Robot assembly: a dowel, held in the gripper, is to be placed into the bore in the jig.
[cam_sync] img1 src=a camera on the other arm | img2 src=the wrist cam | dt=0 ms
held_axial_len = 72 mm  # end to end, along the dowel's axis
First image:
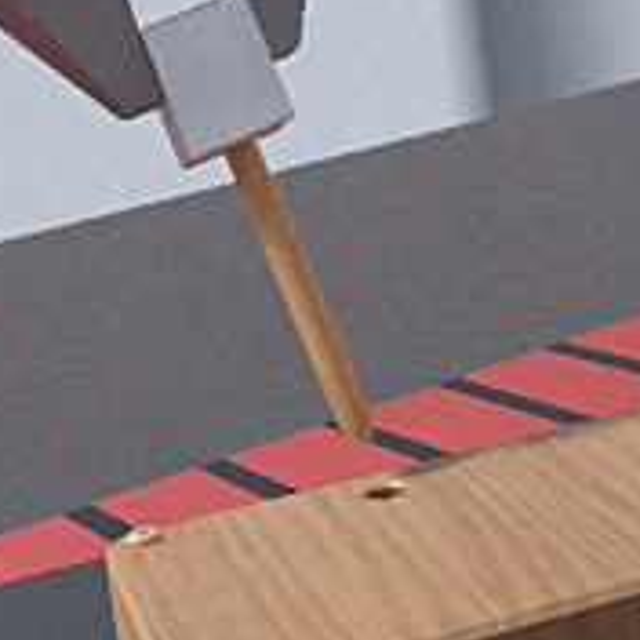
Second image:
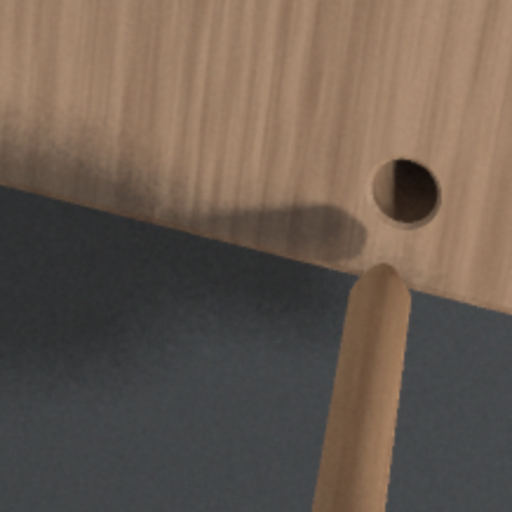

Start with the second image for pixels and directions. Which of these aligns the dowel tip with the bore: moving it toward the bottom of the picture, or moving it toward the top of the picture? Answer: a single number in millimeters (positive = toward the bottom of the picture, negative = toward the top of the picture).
-6
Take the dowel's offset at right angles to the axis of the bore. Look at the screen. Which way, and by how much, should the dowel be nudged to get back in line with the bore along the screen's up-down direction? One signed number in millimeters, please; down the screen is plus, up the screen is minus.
-6 mm
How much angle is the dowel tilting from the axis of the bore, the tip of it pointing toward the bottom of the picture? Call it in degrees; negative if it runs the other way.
-17
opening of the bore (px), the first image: (385, 491)
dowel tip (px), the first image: (365, 441)
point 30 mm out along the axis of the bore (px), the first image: (358, 297)
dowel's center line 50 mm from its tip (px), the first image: (238, 143)
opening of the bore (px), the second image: (403, 193)
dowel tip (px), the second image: (383, 275)
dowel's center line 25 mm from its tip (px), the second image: (352, 481)
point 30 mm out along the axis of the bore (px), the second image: (299, 325)
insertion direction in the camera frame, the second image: [0.17, -0.30, 0.94]
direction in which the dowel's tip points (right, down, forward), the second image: [0.01, -0.57, 0.82]
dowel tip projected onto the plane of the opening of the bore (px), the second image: (402, 249)
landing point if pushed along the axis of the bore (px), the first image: (370, 482)
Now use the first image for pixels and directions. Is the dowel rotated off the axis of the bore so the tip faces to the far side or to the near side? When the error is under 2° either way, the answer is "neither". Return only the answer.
near side
